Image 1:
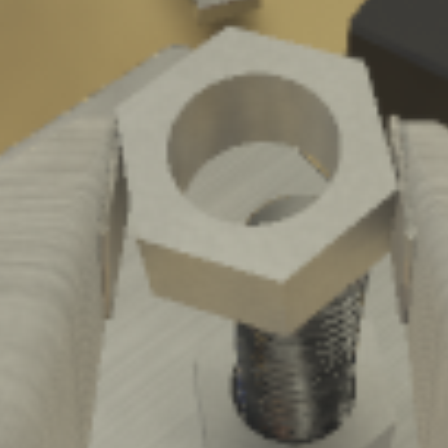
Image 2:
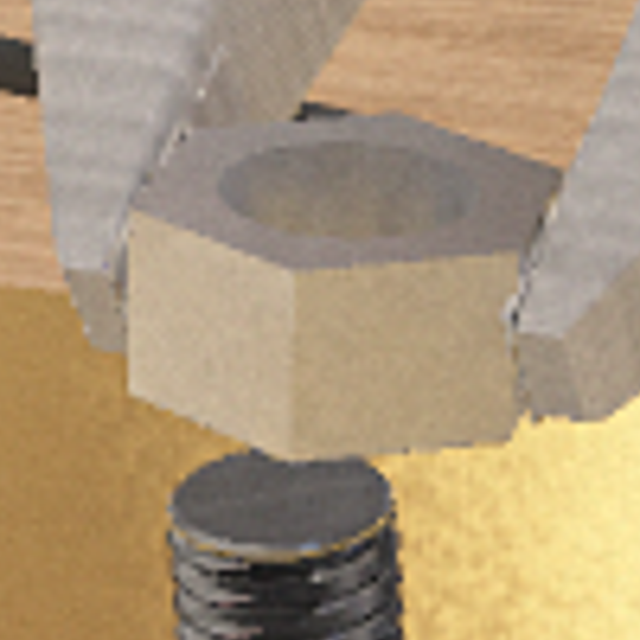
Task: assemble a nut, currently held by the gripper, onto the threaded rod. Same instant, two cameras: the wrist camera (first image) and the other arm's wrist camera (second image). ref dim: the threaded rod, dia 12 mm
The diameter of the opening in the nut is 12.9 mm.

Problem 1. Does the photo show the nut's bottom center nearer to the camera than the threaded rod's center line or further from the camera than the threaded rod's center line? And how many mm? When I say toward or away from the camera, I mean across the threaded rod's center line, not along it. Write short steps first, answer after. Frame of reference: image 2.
Image 2: bottom at (342, 376), threaded rod at (279, 494)
Image 1: bottom at (260, 211), threaded rod at (302, 249)
Let g be the gap along the axis, d the offset away from image 2's camera, and s the offset to the right in image 2
s ≈ 3.6 mm
In image 2 it looks 5.7 mm out along the axis: 0.88 g + 0.47 d = 5.7
In image 1 it looks 2.7 mm out along the axis: 0.51 g - 0.74 d - 0.44 s = 2.7
Solving: g = 7.0 mm, d = -1.0 mm
Answer: nearer, 1.0 mm
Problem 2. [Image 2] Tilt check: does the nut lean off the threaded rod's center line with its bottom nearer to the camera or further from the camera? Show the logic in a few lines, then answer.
If it were straight, the nut would be seen about 63° from end-on
It's seen about 66° from end-on
Its tail end leans 66 - 63 = 3° further from the camera, so its bottom points nearer to the camera
Answer: nearer
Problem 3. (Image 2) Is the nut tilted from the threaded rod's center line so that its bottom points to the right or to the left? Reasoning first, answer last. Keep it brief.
Bottom at (342, 376)
10 mm back along its center line: (348, 192)
If it were straight, that would be at (330, 196)
The difference has a component of 18.2 px to the right
At about 20.45 px/mm, that's 18.2 / 20.45 = 0.9 mm
Its tail end leans asin(0.9 / 10) = 5° that way, so its bottom points to the left
Answer: left
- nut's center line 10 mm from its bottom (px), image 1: (253, 148)
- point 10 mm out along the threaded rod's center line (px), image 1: (307, 184)
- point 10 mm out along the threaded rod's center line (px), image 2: (266, 319)
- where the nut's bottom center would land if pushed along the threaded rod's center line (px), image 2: (350, 499)
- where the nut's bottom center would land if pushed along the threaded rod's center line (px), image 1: (260, 255)
